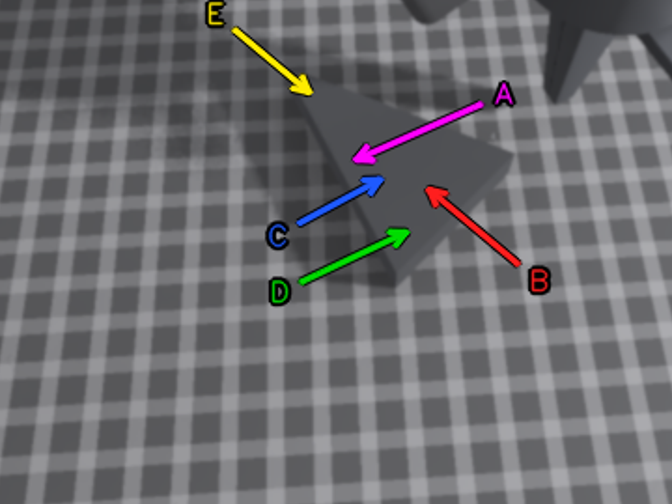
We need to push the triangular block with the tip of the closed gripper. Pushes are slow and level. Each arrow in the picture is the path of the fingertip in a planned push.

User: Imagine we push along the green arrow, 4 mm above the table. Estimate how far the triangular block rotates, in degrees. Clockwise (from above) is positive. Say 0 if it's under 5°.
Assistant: -20
